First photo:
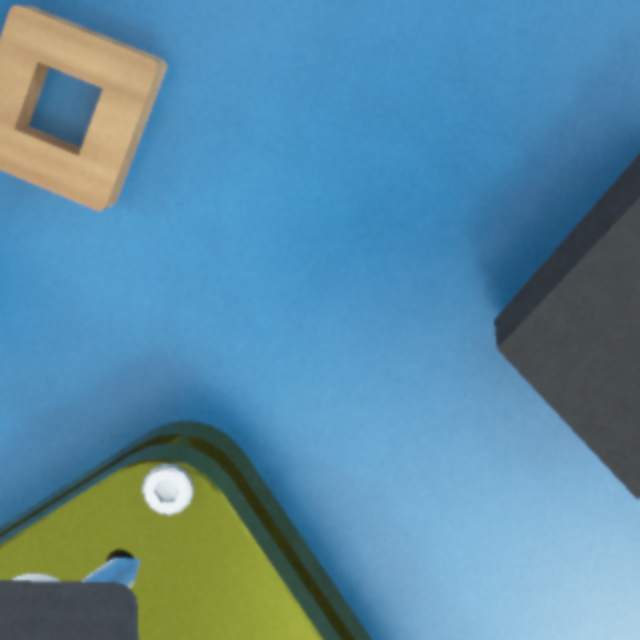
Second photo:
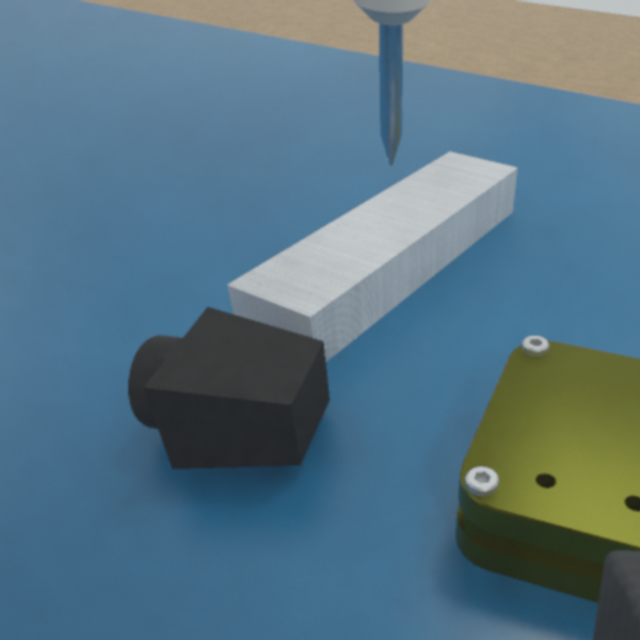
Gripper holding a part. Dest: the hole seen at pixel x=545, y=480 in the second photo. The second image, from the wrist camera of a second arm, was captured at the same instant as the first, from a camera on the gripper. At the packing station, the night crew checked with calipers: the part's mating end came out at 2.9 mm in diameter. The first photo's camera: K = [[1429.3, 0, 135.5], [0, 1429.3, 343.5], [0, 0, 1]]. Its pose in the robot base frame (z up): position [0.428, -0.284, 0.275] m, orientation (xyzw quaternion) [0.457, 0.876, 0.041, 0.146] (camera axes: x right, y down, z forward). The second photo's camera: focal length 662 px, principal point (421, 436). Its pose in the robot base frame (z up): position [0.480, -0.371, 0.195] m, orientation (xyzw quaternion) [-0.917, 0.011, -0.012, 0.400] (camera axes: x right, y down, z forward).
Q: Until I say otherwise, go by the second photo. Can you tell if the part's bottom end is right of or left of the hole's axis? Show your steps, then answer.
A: Tip at (391, 164), hole at (545, 480)
Gap along the axis ≈ 62.9 mm
Pushed straight in, it lands at (397, 483)
Its miss has a component of 147.7 px left
Scale that way ≈ 5.01 px/mm
Offset = 147.7 / 5.01 = 29.5 mm
Final answer: Left
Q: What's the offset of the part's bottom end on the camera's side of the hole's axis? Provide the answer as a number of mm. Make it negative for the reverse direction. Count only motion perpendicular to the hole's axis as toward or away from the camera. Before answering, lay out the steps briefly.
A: The second photo: tip at (391, 164), hole at (545, 480)
The first photo: tip at (137, 561), hole at (121, 564)
Let g be the gap along the axis, d the offset away from the second photo's camera, and s the offset to the right in the second photo
s ≈ -29.5 mm
In the second photo it looks 37.4 mm out along the axis: 0.7 g + 0.7 d + 0.11 s = 37.4
In the first photo it looks 1.1 mm across the axis (right is positive): 0.98 d - 0.2 s = 1.1
Solving: g = 63.0 mm, d = -4.9 mm
Final answer: +4.9
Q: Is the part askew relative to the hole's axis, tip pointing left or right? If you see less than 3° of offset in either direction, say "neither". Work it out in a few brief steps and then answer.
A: Tip at (391, 164)
10 mm back along its center line: (391, 88)
If it were straight, that would be at (389, 83)
The difference has a component of 3.5 px right
At about 7.99 px/mm, that's 3.5 / 7.99 = 0.4 mm
Its rear end leans asin(0.4 / 10) = 2° that way, so its tip points left
Final answer: neither
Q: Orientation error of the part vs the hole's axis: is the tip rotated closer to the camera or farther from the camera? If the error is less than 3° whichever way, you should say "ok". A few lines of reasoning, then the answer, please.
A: If it were straight, the part would be seen about 69° from end-on
It's seen about 60° from end-on
Its rear end leans 69 - 60 = 9° closer to the camera, so its tip points farther from the camera
Final answer: Farther
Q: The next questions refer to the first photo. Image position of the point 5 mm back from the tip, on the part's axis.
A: (116, 577)
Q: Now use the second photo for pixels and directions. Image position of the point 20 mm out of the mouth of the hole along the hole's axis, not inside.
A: (561, 404)
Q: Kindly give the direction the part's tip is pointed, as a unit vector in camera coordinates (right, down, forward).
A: [-0.04, 0.61, 0.79]
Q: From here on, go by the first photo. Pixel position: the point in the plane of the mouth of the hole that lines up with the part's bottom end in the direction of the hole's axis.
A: (244, 389)
